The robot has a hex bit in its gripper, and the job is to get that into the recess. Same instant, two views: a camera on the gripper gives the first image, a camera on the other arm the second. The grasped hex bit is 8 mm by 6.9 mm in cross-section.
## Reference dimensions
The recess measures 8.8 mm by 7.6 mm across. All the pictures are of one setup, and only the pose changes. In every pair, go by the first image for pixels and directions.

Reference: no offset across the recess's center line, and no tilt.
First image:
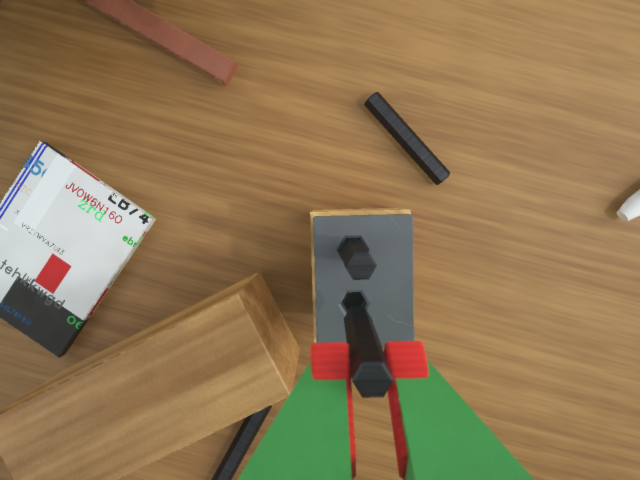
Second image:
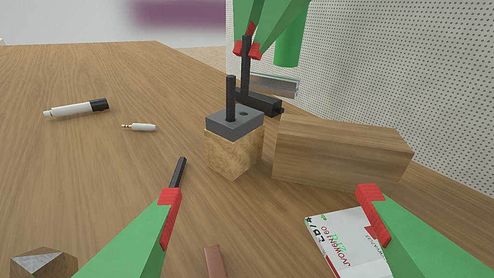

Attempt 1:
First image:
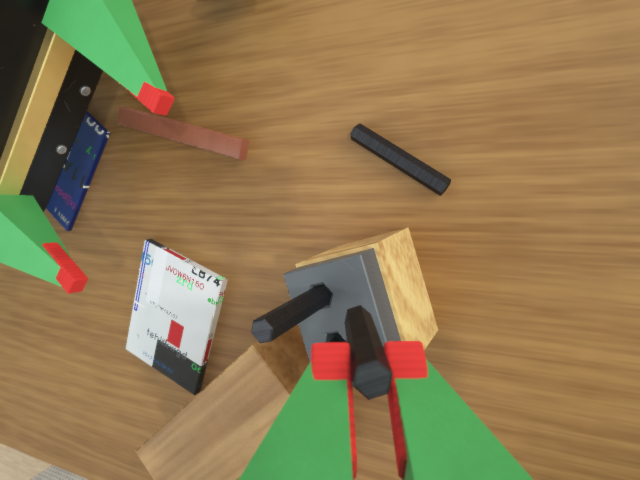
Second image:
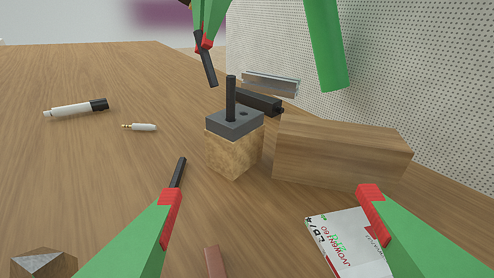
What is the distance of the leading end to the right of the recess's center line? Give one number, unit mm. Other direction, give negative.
17.5
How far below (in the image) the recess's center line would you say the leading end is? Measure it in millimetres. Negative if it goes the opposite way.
-19.9
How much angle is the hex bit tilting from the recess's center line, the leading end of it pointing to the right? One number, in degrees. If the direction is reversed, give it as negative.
-25
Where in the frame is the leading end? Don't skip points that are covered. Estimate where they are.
(357, 317)

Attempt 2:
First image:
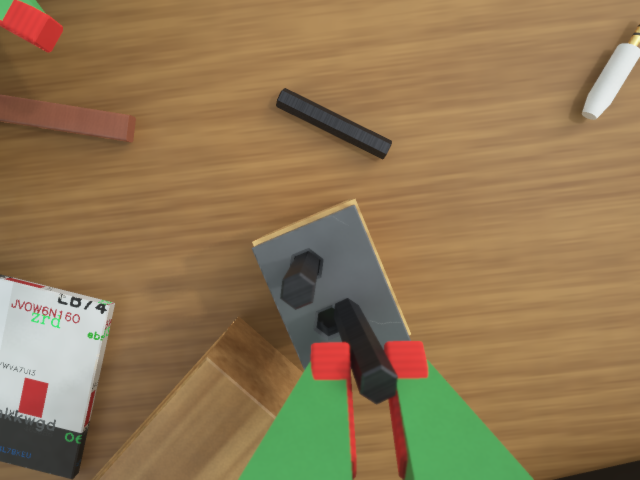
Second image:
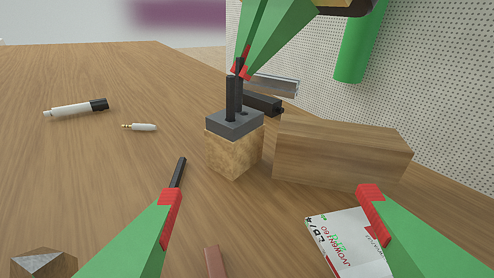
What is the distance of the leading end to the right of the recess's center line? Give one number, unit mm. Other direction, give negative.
4.5
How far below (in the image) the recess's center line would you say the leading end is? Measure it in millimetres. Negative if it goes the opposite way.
-3.7
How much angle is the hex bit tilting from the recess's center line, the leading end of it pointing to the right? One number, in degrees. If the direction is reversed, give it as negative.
-6
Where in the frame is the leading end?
(346, 310)

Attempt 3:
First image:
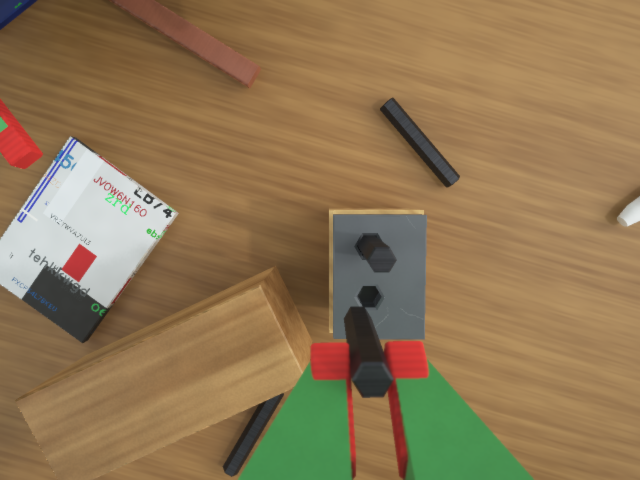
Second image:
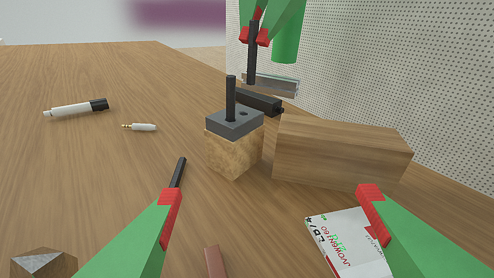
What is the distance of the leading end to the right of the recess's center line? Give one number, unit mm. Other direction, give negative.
-5.9
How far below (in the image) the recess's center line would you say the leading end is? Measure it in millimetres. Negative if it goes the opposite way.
0.1
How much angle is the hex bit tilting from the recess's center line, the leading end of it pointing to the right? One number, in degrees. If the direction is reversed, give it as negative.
0
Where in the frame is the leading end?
(357, 317)

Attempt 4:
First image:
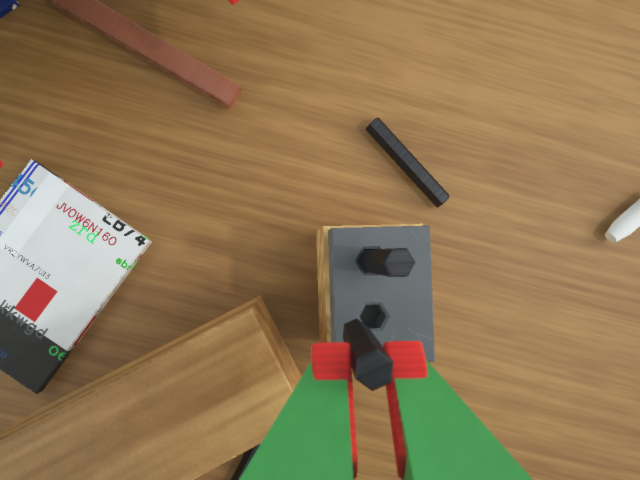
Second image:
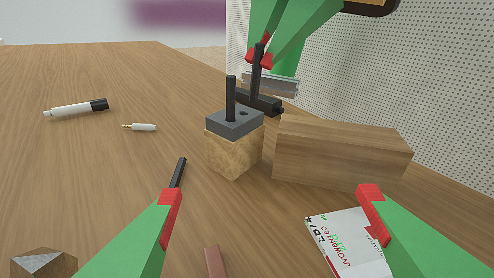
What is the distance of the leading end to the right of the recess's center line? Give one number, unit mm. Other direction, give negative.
-7.8
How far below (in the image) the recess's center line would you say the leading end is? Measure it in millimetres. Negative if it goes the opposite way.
2.5
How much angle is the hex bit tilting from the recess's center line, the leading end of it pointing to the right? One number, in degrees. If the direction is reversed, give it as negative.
4
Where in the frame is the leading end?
(355, 331)

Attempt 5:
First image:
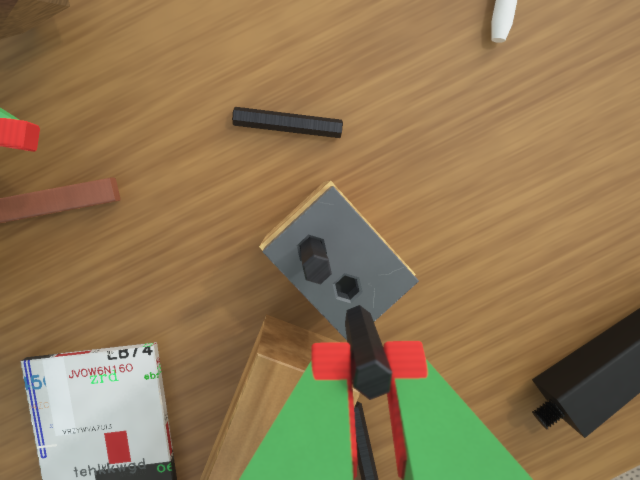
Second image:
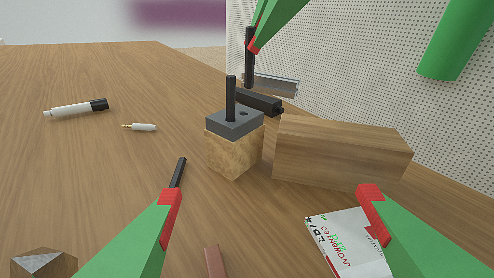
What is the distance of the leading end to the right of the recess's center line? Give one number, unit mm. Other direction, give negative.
0.2
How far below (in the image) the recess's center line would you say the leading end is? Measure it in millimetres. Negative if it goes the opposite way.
3.5
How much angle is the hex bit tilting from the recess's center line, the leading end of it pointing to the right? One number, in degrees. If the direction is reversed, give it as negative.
4
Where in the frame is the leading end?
(357, 317)
